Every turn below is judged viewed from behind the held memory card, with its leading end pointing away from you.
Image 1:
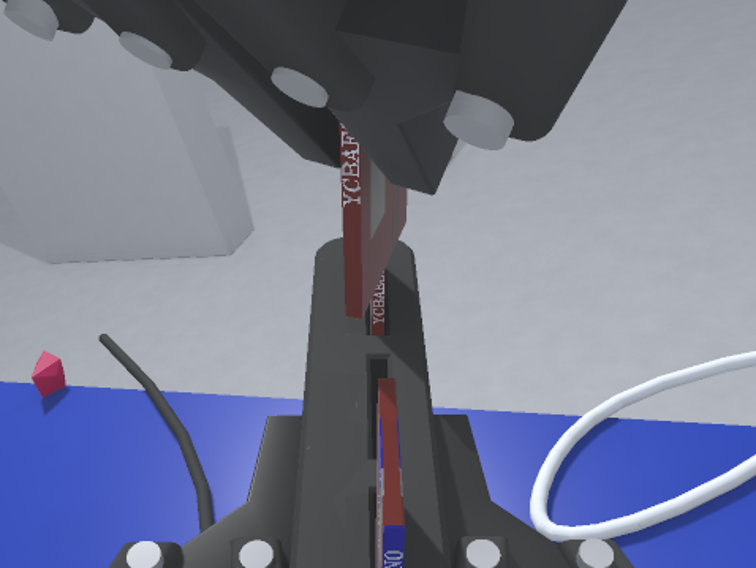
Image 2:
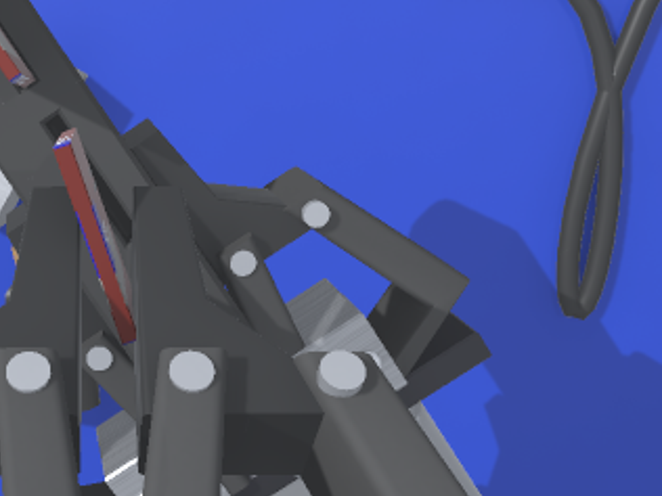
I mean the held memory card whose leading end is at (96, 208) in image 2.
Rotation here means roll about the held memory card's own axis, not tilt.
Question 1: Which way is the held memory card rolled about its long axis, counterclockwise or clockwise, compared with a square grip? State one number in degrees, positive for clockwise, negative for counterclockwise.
-18.8
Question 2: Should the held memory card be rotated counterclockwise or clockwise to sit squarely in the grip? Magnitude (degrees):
clockwise, 18.8°
